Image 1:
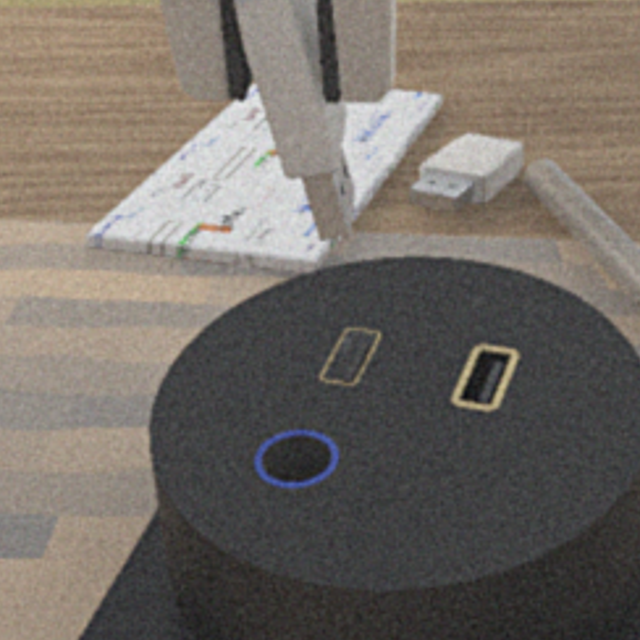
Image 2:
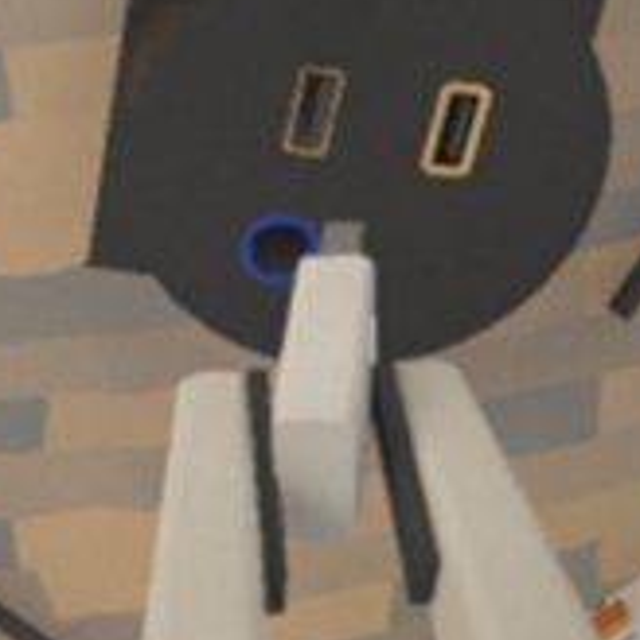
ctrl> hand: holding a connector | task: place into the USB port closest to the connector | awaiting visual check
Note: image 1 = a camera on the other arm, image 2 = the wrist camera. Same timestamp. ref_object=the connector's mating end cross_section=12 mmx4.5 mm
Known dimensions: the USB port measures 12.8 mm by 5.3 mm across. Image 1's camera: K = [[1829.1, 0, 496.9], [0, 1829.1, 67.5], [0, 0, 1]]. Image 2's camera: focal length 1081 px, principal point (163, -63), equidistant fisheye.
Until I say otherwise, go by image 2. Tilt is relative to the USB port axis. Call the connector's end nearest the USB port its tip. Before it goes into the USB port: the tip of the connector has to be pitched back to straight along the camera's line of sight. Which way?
Toward the lens

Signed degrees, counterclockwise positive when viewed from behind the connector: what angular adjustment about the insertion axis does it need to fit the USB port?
-15

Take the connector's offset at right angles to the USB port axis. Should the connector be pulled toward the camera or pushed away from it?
pulled

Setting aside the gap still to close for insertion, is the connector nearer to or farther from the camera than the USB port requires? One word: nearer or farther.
farther

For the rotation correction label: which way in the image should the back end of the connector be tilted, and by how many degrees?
Right, 10°
